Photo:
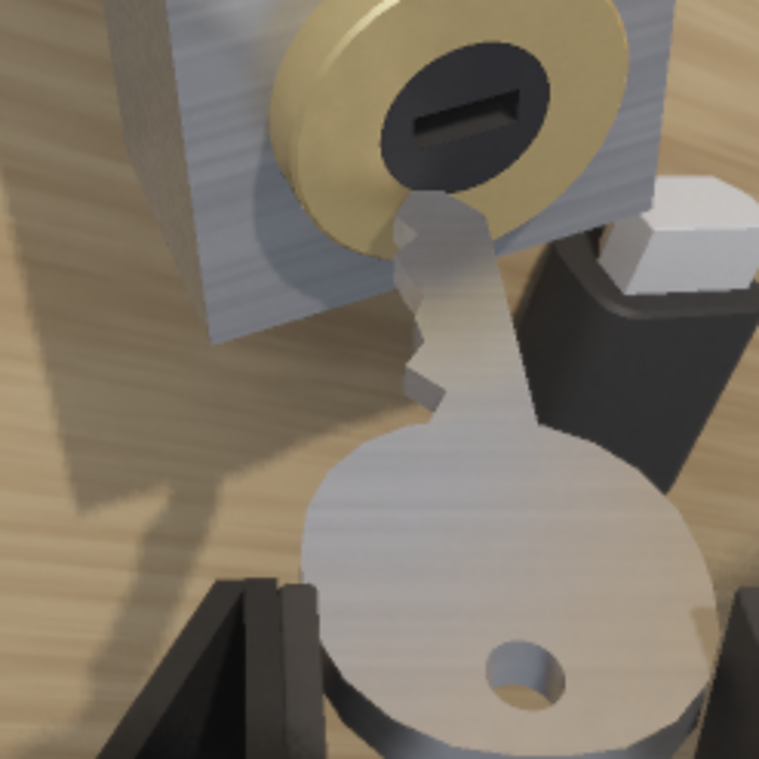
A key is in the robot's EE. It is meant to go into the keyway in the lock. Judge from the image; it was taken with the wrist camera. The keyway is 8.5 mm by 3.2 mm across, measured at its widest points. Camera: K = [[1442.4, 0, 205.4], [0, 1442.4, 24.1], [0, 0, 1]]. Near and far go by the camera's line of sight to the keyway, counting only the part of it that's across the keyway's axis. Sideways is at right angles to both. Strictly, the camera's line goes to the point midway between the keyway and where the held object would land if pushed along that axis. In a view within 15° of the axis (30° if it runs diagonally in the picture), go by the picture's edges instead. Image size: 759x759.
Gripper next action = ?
Tilt the key's back end 13.6 degrees right and 13.4 degrees away from the camera, pivoting on its tip. Roll it 5.4 degrees counterclockwise, as seen from its back end. Move the key 6.1 mm right and 4.3 mm toward the camera. Then slide it straight in.
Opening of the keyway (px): (466, 120)
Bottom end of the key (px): (426, 204)
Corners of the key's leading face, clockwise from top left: (412, 191), (443, 191), (440, 217), (410, 217)
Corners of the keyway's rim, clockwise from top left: (412, 118), (518, 88), (517, 122), (413, 152)
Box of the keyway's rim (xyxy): [412, 88, 518, 152]
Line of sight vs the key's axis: 37.3 degrees
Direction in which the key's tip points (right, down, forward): [0.02, -0.49, 0.87]
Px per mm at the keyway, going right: 13.5
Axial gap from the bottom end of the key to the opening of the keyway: 0.6 mm
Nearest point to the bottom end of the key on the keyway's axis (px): (469, 125)
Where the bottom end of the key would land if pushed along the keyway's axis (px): (423, 199)
